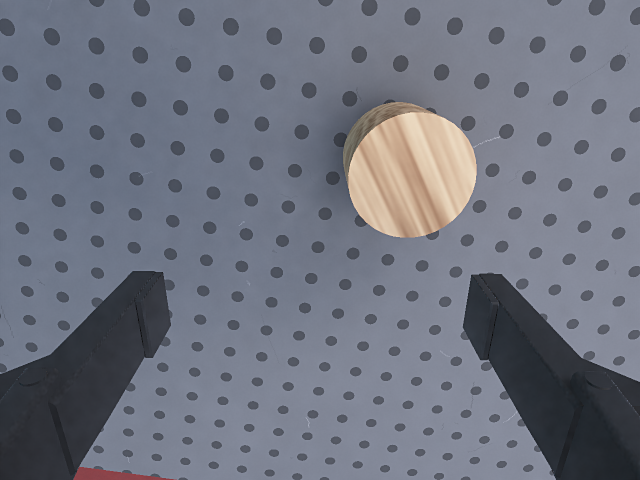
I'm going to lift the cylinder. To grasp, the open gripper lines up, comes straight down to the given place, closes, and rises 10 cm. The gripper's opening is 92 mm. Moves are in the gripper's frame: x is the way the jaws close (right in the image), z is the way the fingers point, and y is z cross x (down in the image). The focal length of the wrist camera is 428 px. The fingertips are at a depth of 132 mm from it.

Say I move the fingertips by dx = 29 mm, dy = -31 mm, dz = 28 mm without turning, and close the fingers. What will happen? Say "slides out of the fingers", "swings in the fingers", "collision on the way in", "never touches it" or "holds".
holds

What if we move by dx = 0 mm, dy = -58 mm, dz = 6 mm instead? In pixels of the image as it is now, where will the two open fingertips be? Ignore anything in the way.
(146, 99) and (490, 102)
